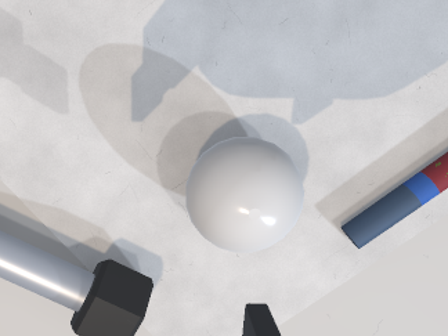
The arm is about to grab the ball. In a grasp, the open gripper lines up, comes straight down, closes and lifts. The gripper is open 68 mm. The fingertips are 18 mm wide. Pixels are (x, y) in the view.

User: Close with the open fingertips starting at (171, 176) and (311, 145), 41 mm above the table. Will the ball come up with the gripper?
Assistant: No
